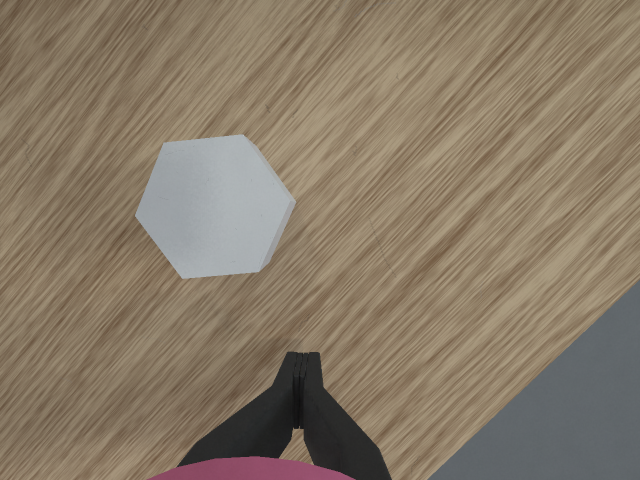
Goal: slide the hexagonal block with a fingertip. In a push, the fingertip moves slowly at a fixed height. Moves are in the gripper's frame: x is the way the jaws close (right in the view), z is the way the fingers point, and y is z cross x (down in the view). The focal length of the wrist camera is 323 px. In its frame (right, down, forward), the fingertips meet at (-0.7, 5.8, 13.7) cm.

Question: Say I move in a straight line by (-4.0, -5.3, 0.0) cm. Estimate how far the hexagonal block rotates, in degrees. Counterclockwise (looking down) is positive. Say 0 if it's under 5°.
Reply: -12

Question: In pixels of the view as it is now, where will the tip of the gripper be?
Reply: (207, 251)

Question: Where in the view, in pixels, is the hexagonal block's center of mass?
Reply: (221, 208)

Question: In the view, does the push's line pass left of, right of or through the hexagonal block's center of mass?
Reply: Left of it

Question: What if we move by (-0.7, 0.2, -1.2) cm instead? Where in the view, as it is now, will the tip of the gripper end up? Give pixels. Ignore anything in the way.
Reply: (281, 396)

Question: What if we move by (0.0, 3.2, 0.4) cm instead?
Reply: (303, 440)
